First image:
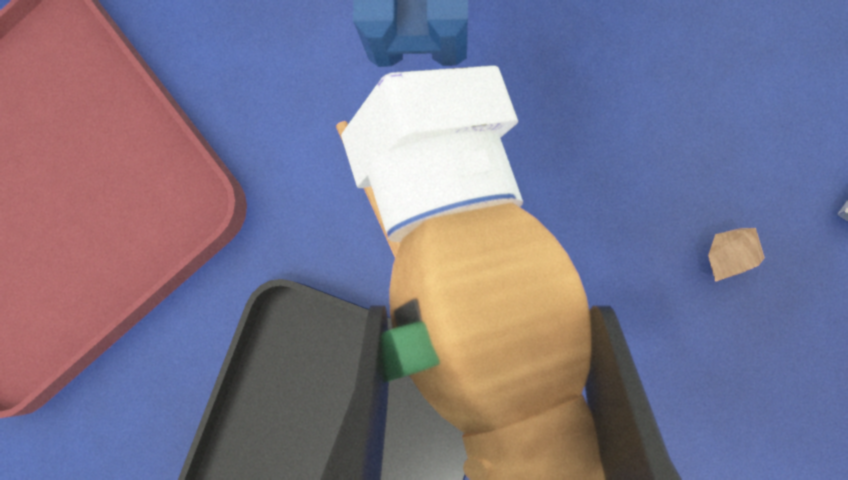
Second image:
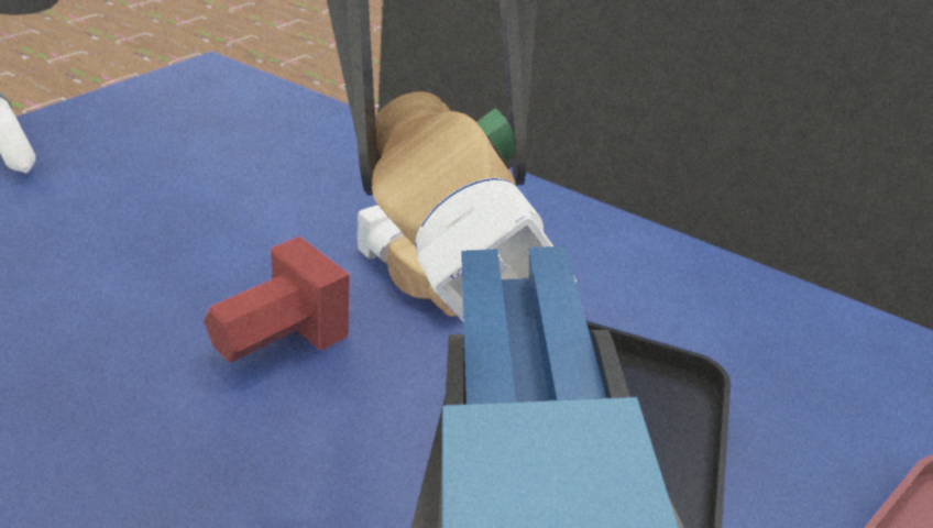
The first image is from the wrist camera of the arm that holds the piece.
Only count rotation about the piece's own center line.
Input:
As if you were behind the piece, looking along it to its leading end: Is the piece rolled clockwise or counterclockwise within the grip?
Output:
clockwise
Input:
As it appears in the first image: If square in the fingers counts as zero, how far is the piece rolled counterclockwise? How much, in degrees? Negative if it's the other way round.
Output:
-28
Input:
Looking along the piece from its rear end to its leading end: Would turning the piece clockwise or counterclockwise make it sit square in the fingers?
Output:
counterclockwise
